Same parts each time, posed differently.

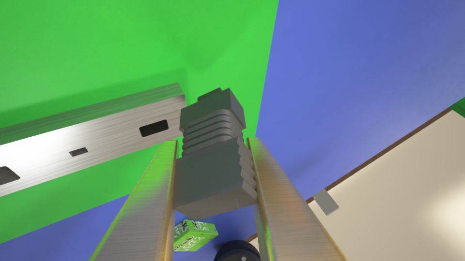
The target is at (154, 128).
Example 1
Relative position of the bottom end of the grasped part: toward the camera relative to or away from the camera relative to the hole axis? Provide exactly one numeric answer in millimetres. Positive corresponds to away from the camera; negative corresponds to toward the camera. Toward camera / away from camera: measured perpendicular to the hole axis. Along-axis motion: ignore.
-6.9
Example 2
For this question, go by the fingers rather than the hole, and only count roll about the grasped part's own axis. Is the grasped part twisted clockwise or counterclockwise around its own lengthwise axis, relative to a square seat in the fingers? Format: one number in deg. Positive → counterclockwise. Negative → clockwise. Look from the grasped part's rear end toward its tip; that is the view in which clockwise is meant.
29
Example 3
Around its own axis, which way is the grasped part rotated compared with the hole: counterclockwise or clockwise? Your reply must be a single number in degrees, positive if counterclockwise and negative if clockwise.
29
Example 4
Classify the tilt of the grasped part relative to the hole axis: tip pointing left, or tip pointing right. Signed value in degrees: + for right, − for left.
21

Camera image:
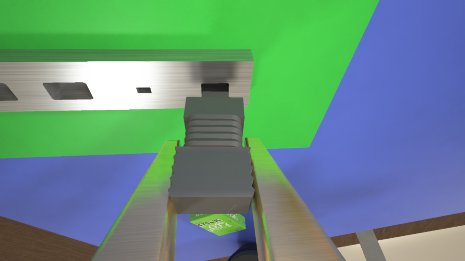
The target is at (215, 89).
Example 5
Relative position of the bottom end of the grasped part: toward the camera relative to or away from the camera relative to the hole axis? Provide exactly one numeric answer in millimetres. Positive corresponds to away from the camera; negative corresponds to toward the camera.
-0.3
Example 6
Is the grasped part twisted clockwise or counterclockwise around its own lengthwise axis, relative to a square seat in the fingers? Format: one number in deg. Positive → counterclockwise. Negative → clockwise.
0
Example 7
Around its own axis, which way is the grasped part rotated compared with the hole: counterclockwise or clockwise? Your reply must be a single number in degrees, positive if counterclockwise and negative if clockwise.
0
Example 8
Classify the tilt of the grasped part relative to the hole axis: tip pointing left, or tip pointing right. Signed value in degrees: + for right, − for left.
3

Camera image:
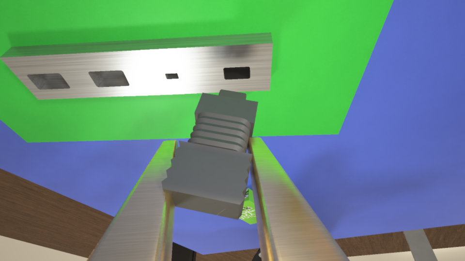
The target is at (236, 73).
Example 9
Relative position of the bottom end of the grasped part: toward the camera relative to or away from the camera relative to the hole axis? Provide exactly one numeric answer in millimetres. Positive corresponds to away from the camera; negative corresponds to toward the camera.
0.7
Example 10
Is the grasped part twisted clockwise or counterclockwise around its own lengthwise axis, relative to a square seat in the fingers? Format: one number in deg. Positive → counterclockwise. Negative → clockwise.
0
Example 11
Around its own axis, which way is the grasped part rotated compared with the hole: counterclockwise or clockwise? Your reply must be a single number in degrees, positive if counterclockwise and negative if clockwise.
-6
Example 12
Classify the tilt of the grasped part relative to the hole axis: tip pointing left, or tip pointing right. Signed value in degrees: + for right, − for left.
10

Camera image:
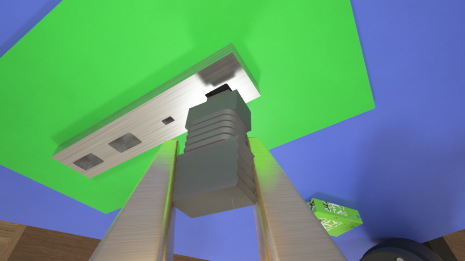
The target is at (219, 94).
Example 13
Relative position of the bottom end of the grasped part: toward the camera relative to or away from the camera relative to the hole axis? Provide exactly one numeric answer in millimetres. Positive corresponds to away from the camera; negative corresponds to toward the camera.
-2.7
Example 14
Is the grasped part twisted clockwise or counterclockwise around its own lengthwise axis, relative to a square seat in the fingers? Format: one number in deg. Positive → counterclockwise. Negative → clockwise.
30
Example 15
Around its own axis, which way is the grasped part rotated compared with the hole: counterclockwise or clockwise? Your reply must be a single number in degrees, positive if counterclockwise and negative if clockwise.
-3
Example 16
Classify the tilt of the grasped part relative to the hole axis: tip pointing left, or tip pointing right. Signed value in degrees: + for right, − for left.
3

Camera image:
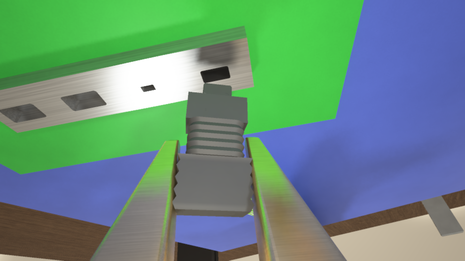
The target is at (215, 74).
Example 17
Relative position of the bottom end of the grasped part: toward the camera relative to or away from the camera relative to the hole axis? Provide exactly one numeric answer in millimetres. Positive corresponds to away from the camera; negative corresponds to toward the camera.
-0.4
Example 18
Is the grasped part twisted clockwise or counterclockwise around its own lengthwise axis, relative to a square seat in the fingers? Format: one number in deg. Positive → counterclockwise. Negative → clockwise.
-6
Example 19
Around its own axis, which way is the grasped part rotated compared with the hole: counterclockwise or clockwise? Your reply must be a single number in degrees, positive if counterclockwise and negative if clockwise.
-19
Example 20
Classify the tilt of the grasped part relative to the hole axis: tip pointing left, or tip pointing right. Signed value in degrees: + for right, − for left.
5

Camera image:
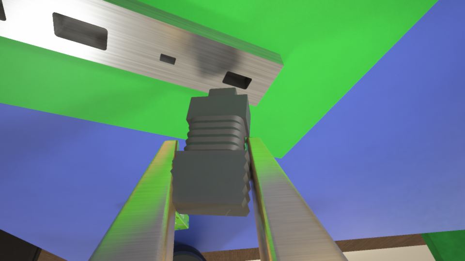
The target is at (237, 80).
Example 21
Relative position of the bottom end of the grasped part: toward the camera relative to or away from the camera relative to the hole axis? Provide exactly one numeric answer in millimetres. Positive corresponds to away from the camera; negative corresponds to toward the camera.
-1.2
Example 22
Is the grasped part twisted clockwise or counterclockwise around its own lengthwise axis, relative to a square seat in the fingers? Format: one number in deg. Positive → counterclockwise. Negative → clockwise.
12
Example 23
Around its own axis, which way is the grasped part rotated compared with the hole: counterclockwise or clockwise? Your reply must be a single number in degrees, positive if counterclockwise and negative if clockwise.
33
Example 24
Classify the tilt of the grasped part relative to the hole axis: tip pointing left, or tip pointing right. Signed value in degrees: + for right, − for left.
10

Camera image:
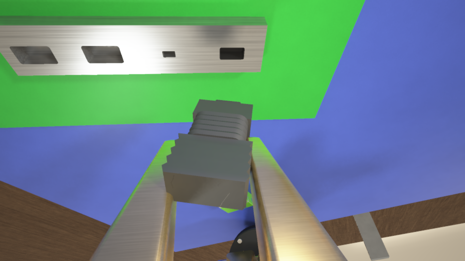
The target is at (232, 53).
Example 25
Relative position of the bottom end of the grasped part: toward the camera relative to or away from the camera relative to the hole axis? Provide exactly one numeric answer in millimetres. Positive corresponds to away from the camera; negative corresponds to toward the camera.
8.4
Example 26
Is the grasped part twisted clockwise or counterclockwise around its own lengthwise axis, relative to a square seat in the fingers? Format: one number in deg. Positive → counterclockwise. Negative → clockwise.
-1
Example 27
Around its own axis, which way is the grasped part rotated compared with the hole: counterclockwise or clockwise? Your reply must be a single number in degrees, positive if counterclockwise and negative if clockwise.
0
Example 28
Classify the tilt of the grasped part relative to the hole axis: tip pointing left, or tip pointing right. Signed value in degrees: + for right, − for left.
10

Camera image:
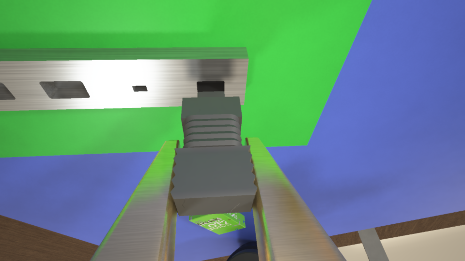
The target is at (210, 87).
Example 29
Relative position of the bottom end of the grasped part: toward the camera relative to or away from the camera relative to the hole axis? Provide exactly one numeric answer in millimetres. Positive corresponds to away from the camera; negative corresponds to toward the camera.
0.0
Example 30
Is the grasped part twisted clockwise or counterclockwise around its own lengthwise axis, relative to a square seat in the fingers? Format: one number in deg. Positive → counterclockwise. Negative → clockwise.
0
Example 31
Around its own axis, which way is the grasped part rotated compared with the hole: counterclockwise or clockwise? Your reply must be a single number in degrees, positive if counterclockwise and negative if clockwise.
0
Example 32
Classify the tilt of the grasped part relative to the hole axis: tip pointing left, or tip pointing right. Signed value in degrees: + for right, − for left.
0
